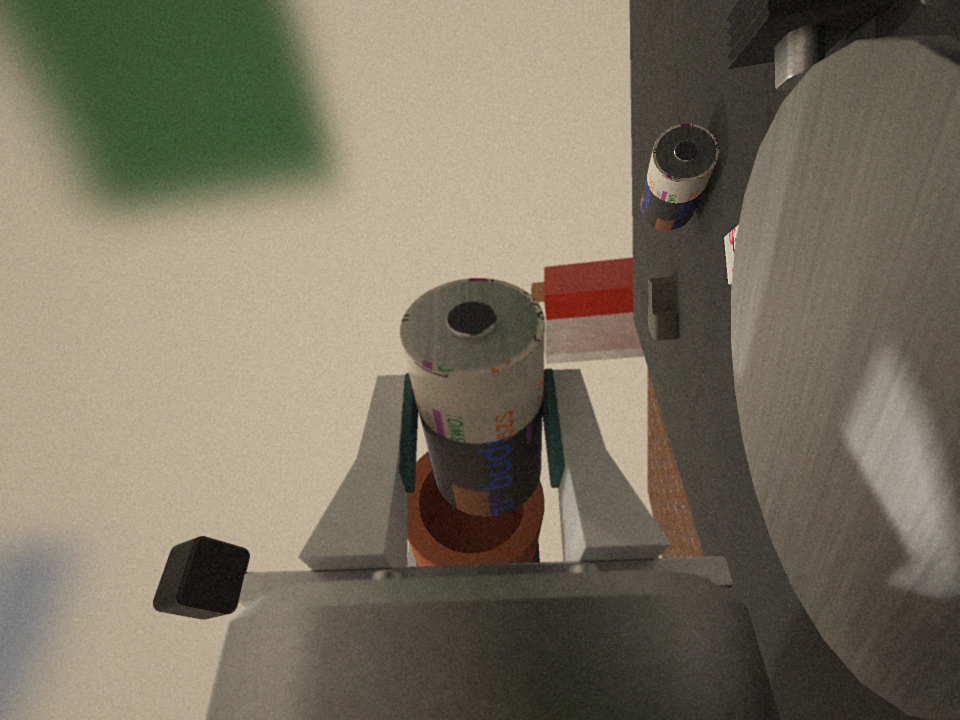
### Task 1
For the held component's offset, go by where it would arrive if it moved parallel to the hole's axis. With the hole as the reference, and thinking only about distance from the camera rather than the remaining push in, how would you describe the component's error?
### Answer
Further from the camera than the target
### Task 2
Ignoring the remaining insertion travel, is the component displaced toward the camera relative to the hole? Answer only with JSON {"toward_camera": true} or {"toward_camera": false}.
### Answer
{"toward_camera": false}
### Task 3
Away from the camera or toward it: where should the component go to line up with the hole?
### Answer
Toward it
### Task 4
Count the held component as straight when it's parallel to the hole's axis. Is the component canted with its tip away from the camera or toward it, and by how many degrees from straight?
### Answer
Tip toward the camera, 7°
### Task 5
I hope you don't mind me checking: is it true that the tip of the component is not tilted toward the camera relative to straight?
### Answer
No
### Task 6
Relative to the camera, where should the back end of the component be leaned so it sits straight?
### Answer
Toward the camera
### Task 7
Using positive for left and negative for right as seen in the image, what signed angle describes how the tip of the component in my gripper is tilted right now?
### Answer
-3°
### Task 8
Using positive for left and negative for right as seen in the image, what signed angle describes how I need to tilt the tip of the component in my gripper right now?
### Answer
3°
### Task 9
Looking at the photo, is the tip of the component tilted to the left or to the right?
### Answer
To the right.
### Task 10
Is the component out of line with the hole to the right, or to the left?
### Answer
right
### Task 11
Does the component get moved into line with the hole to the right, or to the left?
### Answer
left
